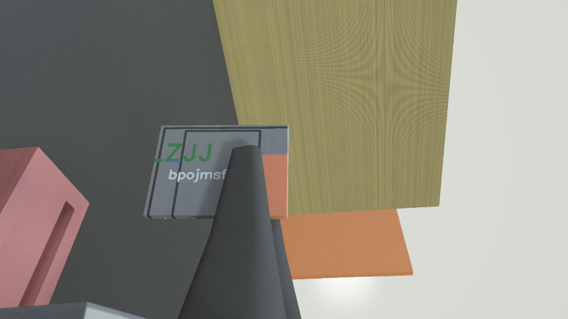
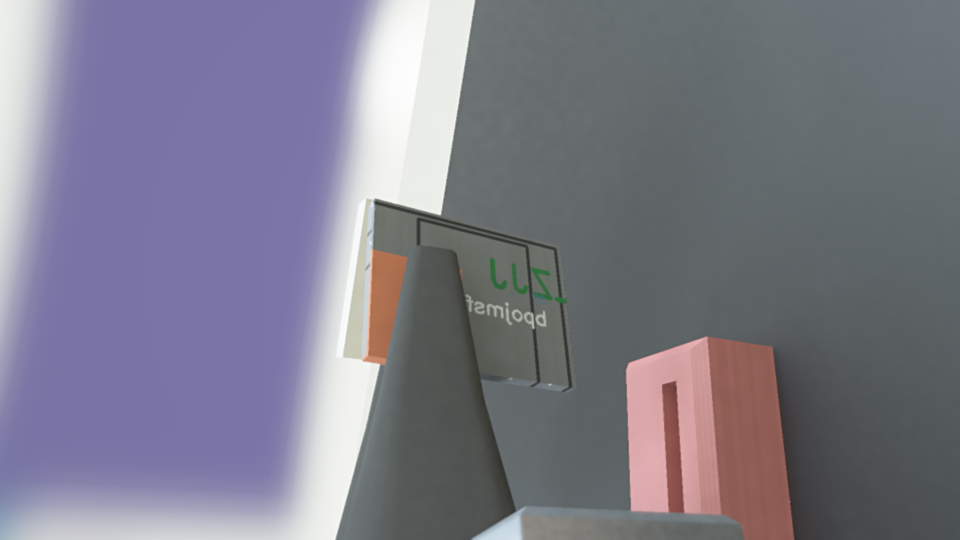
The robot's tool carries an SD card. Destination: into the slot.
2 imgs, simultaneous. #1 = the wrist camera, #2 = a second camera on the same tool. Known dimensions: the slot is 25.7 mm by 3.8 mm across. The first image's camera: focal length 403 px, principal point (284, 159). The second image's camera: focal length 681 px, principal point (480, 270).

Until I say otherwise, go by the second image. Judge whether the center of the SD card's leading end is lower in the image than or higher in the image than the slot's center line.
Higher

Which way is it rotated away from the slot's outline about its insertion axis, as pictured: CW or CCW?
CCW

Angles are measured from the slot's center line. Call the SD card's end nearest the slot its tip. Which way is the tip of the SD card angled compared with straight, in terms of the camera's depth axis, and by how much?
Away from the camera, 6.3°

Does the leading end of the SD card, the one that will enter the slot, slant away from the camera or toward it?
away

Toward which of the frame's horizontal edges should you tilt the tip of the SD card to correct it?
Toward the top edge

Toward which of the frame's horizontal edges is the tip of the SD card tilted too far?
Toward the bottom edge

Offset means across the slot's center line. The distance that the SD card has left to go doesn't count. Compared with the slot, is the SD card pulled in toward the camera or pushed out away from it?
Pushed out

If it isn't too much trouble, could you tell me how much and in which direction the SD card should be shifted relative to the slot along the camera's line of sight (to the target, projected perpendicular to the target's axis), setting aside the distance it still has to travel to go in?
5.0 mm toward the camera

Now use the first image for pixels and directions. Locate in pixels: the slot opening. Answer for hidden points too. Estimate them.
(48, 255)

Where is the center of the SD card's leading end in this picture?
(153, 169)

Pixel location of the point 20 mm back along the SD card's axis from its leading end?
(237, 169)

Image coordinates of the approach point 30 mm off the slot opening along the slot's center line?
(184, 249)

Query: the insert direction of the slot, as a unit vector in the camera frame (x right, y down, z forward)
[-0.99, 0.07, 0.13]

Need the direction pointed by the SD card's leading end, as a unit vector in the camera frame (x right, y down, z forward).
[-1.00, 0.00, 0.04]

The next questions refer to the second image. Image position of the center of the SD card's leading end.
(565, 316)

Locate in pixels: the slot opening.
(673, 466)

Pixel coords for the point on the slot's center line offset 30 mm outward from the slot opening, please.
(491, 452)

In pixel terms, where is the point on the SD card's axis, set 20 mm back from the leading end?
(448, 291)

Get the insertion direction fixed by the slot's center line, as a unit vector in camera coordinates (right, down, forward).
[0.93, 0.16, 0.33]

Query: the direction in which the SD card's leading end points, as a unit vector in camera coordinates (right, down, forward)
[0.88, 0.20, 0.43]

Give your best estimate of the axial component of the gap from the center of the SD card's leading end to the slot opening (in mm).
18.3 mm

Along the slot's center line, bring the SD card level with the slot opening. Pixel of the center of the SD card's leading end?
(664, 331)

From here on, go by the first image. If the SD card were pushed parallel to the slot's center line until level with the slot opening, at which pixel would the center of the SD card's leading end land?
(82, 174)
